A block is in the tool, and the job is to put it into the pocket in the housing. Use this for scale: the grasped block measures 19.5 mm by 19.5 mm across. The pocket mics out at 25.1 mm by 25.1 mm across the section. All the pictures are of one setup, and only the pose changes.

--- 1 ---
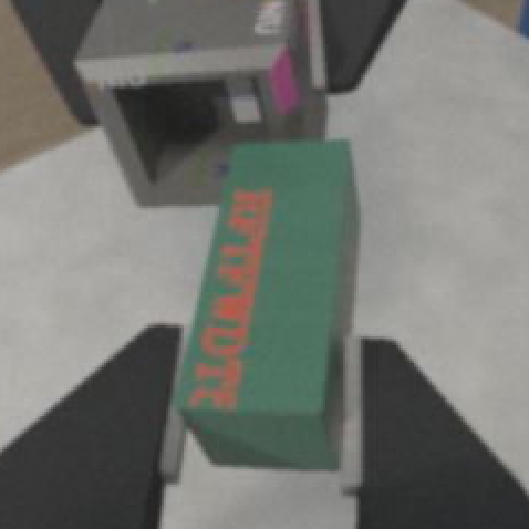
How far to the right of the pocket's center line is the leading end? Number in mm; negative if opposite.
+18.6

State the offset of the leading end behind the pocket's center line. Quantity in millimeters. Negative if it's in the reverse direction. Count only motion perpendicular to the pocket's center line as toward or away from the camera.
+3.8

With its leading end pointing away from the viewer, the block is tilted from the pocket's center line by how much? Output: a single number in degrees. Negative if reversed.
+1
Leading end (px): [300, 180]
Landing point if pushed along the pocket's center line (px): [301, 171]

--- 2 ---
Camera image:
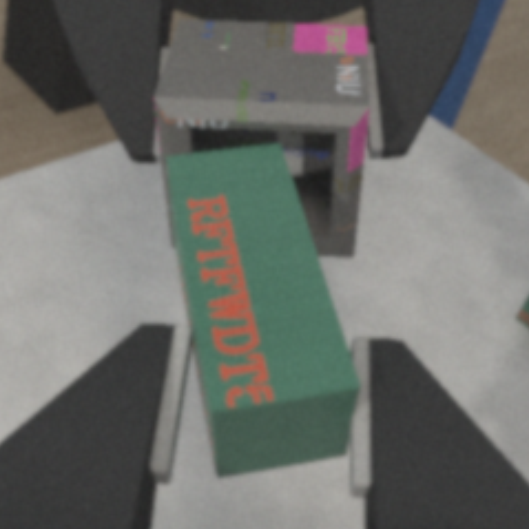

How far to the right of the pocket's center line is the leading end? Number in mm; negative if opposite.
-6.7
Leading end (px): [224, 190]
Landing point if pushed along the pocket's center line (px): [226, 180]

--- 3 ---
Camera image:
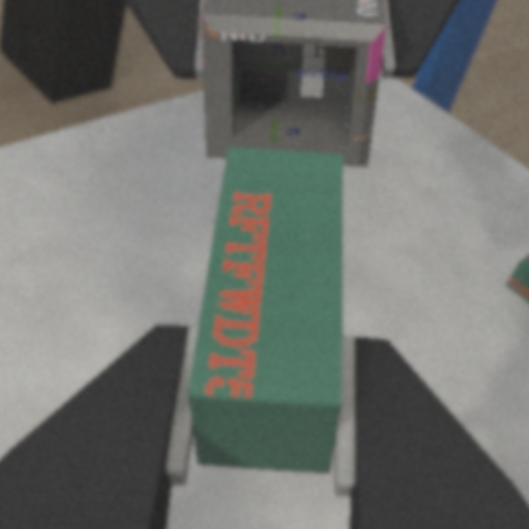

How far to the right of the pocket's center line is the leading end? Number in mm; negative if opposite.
0.0

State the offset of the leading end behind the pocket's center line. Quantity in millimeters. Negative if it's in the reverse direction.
0.0

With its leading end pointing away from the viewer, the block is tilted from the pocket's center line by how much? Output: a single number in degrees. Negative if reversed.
0
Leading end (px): [283, 191]
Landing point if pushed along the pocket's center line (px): [292, 94]

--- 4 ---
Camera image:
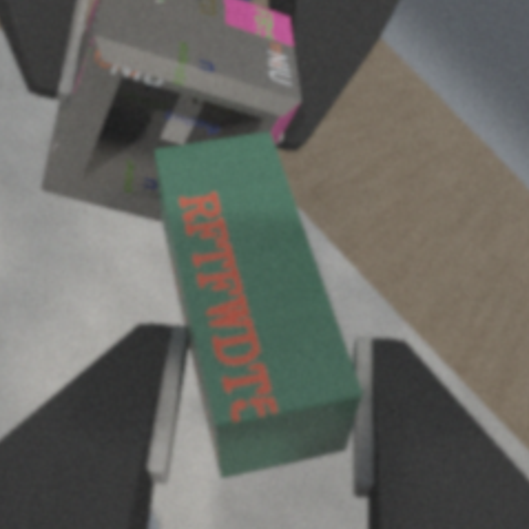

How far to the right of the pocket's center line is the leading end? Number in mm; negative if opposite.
+7.8

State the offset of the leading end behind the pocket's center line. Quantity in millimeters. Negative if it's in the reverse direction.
+3.1

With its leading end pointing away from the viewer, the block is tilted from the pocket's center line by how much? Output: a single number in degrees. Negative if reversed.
-3
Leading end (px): [213, 178]
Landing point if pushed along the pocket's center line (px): [213, 164]

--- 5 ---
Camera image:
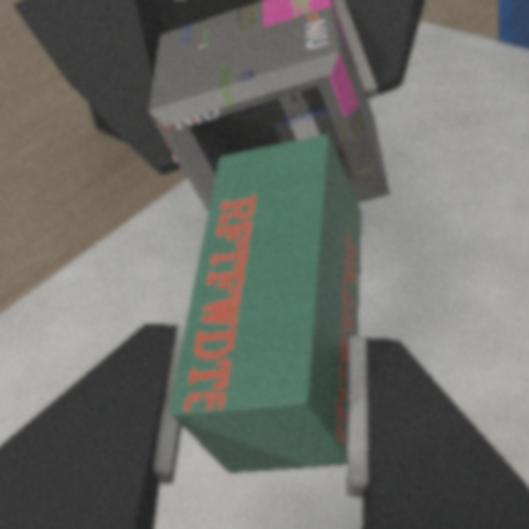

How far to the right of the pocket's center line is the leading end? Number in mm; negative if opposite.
+2.9

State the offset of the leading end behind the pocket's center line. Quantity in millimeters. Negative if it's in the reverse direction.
-3.0

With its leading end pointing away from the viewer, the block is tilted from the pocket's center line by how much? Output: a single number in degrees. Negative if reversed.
-2
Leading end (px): [292, 183]
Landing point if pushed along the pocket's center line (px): [289, 142]

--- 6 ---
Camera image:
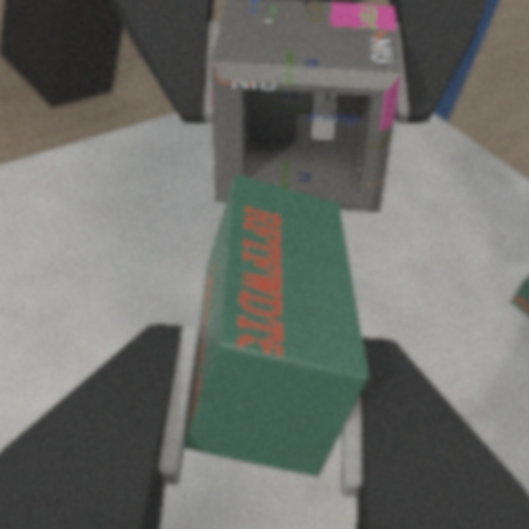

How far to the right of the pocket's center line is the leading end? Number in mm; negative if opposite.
-4.8

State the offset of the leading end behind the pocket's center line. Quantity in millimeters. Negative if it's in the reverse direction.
+4.2

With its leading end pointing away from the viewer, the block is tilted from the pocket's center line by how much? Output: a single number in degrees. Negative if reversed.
+17
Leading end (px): [271, 233]
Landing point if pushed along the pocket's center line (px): [279, 156]

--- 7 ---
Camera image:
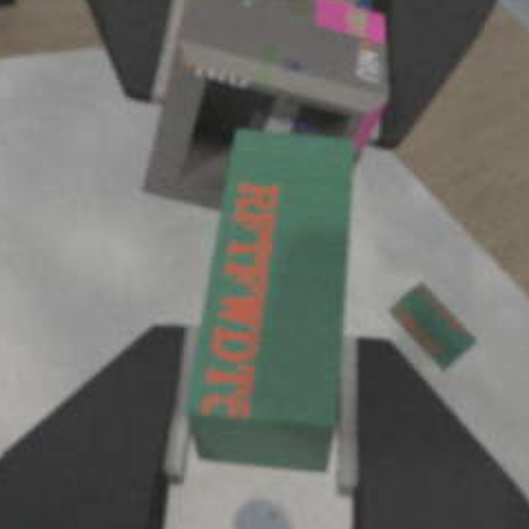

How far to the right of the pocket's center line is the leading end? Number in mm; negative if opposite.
+6.3

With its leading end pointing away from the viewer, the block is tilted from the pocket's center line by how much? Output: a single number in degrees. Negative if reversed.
-7
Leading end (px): [294, 170]
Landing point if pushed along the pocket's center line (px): [295, 153]

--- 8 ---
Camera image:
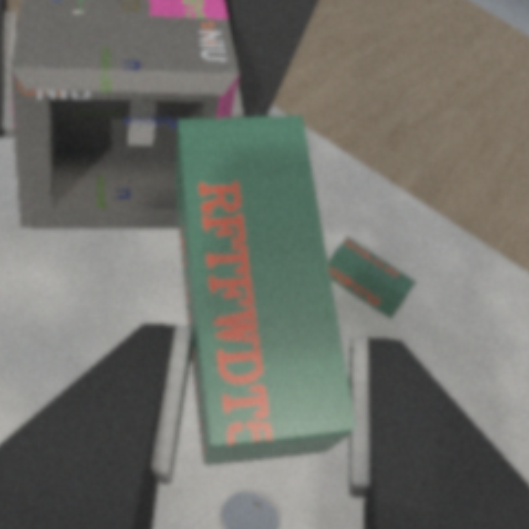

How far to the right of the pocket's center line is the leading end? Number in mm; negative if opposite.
+18.8

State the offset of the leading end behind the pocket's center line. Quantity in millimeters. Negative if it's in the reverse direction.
-2.3

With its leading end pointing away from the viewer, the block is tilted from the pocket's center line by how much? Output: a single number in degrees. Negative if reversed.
-18
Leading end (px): [235, 147]
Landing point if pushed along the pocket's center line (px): [232, 135]
